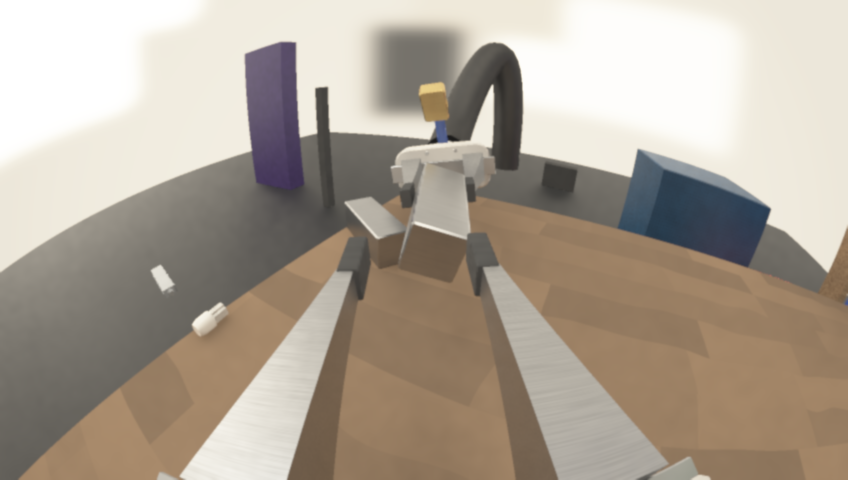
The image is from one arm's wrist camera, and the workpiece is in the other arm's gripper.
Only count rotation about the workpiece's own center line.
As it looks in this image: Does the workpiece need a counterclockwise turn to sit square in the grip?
yes
